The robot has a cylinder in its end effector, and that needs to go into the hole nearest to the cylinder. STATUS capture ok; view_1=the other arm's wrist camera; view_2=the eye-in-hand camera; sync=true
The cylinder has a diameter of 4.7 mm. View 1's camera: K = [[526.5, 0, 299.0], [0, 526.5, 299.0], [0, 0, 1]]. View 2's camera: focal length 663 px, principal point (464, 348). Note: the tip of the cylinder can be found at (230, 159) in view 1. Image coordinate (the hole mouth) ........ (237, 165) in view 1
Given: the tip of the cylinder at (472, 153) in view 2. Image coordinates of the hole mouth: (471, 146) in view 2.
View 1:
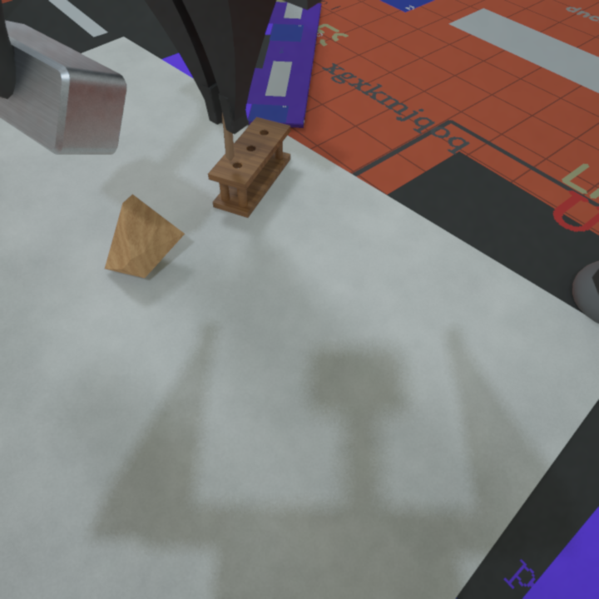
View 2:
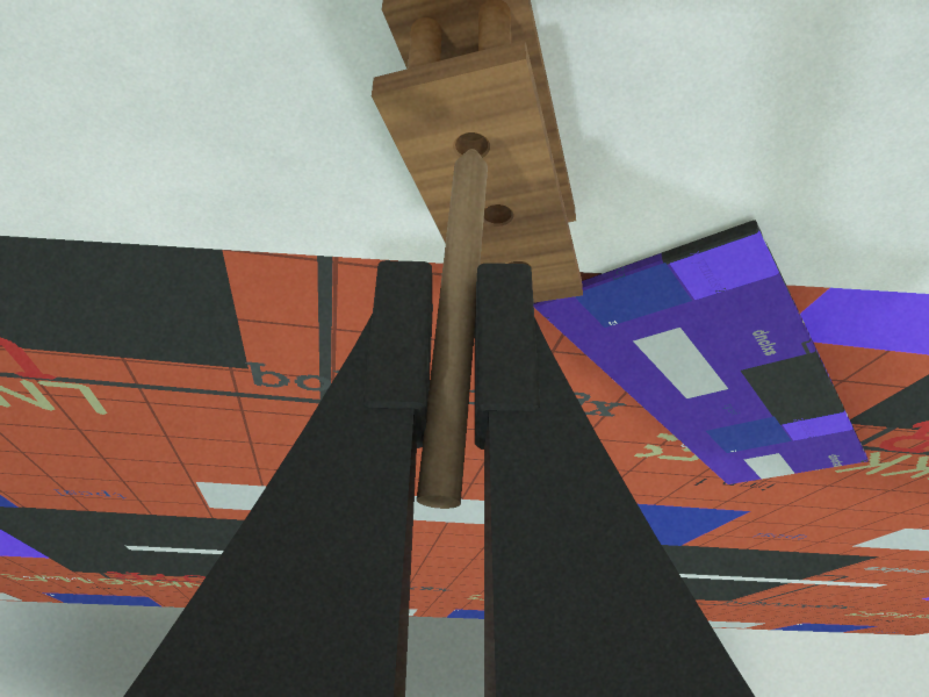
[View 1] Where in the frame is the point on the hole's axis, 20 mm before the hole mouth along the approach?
(233, 133)
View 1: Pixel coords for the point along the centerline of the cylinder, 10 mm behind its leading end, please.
(229, 144)
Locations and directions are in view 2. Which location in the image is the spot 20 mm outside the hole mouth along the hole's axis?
(470, 250)
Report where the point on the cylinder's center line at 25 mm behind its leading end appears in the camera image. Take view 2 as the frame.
(458, 298)
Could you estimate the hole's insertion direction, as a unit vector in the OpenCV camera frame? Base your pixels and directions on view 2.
[0.01, -0.87, 0.49]
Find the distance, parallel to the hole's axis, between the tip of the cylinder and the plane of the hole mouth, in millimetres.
6.0 mm
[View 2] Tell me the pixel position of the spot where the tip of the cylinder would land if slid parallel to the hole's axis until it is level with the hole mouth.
(472, 123)
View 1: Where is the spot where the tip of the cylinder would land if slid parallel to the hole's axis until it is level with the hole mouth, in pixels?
(231, 169)
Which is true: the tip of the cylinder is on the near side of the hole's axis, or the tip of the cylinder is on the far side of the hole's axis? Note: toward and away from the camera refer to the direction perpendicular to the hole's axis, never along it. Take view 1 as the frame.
near side
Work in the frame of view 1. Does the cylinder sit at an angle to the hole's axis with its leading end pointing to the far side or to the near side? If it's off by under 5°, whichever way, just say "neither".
neither
